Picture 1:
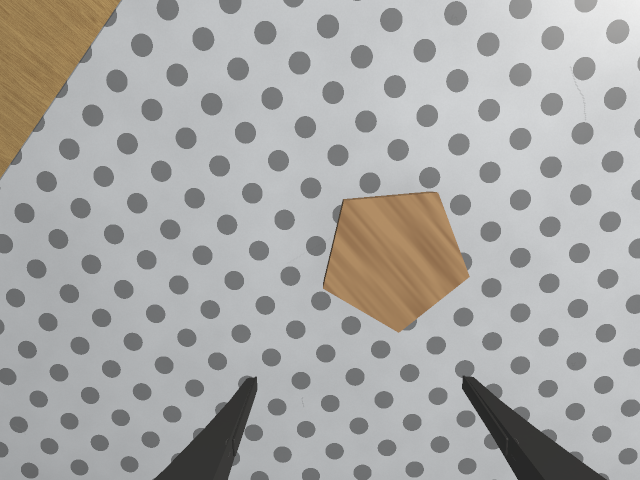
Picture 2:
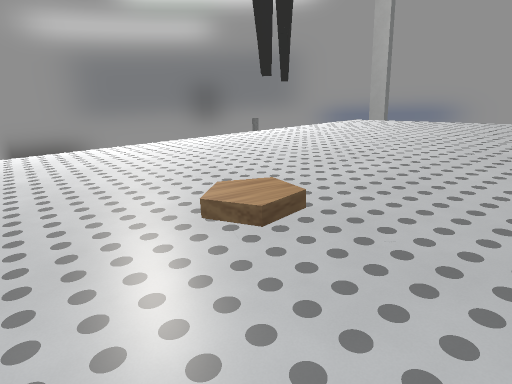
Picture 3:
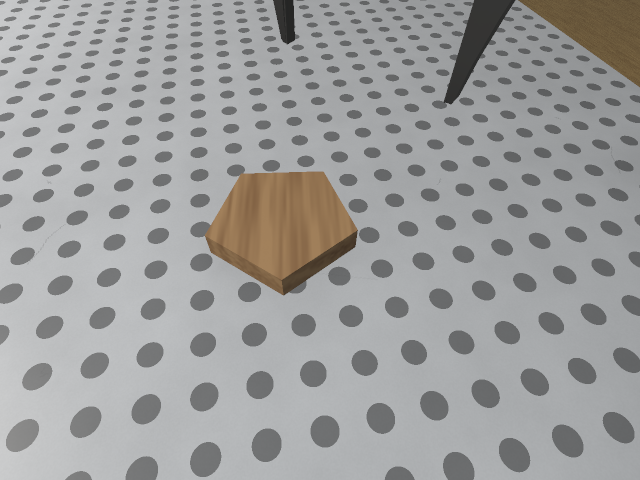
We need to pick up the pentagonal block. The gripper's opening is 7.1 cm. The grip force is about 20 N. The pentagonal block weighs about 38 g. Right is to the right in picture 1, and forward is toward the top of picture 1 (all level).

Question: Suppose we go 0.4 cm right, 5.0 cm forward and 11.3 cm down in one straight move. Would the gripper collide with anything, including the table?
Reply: Yes
